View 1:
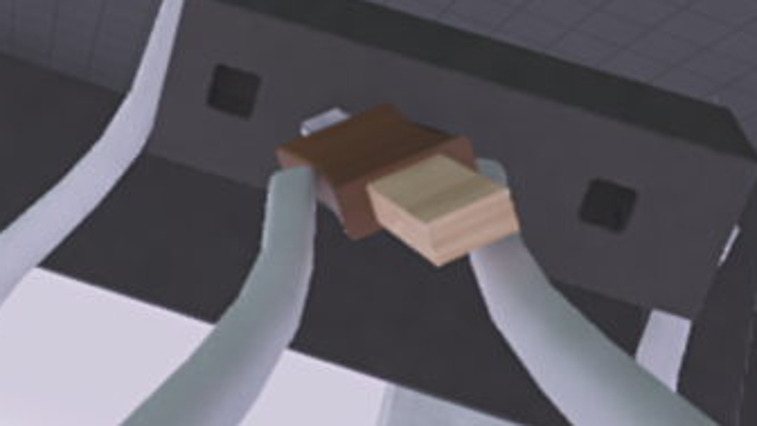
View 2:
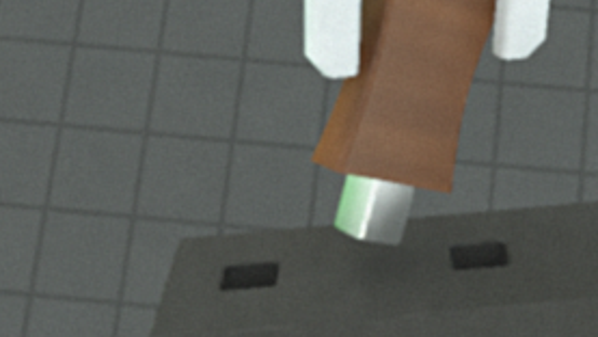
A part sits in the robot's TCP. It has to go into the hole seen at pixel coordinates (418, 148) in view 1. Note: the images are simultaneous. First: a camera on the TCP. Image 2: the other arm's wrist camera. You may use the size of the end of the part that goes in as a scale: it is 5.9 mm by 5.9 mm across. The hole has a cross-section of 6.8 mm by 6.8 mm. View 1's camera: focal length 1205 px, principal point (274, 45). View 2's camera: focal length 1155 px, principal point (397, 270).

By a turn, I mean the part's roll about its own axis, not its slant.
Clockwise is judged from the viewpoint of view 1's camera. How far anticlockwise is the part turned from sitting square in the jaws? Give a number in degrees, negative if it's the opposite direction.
15
